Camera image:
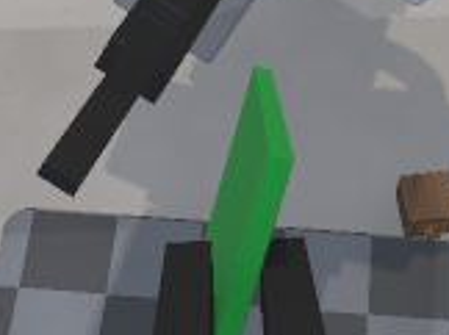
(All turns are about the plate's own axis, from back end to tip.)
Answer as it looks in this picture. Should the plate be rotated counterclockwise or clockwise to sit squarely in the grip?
Counterclockwise
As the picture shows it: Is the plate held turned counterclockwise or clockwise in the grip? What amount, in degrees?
Clockwise, 18°
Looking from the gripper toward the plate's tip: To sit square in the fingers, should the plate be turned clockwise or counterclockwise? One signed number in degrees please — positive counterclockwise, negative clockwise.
18
